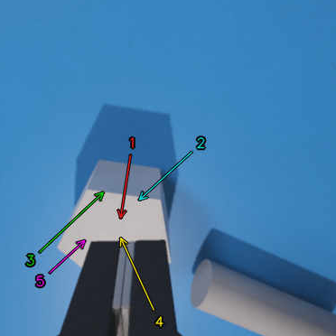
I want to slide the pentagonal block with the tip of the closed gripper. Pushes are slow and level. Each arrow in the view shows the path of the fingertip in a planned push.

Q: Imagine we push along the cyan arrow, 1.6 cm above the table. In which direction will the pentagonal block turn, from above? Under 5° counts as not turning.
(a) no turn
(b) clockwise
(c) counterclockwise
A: a
